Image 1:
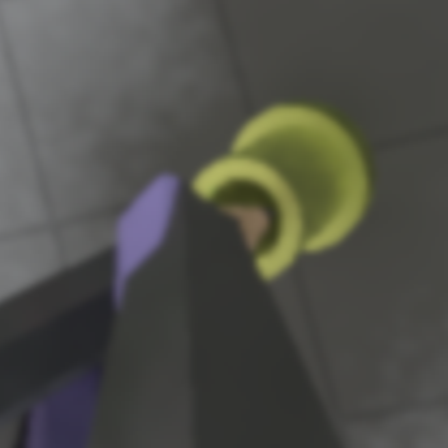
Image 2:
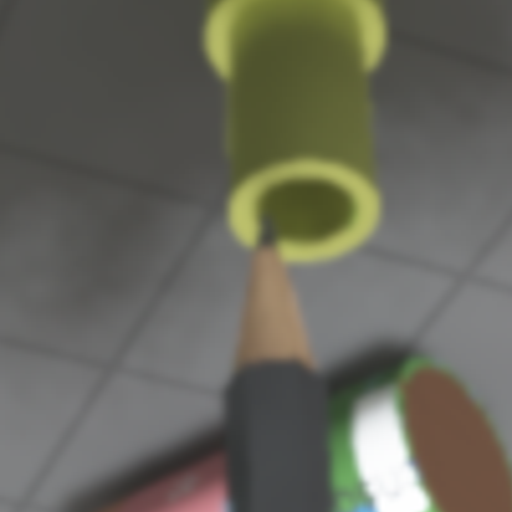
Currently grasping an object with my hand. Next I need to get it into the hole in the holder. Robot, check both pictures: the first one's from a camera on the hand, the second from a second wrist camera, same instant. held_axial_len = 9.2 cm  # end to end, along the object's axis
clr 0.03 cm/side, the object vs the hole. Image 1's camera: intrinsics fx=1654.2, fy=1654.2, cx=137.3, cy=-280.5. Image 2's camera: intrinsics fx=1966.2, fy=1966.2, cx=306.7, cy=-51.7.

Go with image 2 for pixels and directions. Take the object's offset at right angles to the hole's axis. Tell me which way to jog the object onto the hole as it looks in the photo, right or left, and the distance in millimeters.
Right, 3.5 millimeters

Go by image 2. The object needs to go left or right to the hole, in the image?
Right

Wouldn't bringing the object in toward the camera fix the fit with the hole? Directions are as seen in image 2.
No

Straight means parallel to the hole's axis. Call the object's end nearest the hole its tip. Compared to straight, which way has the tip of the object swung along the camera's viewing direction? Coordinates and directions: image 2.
Toward the camera

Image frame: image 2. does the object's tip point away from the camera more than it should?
no

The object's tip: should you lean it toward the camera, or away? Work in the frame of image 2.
away
